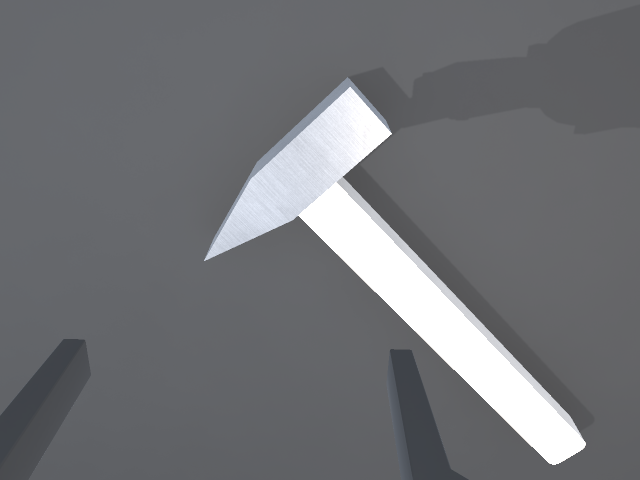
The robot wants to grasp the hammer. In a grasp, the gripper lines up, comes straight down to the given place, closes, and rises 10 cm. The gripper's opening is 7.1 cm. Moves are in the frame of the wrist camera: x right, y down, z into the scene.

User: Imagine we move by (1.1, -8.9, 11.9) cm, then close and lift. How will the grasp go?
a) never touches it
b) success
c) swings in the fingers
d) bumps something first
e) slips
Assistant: d
